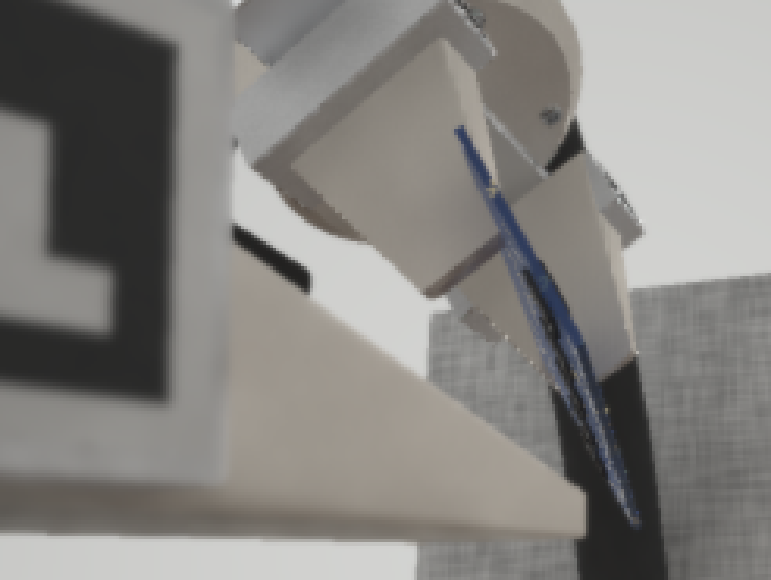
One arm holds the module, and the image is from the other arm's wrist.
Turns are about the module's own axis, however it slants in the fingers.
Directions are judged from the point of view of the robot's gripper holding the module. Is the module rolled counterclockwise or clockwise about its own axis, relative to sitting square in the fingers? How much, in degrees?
counterclockwise, 18°
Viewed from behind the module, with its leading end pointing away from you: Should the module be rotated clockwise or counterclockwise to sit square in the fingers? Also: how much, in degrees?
clockwise, 18°
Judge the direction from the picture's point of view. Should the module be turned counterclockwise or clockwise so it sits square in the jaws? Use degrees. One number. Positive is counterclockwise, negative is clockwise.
18
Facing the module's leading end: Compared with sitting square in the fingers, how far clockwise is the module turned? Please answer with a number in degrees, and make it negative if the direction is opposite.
18
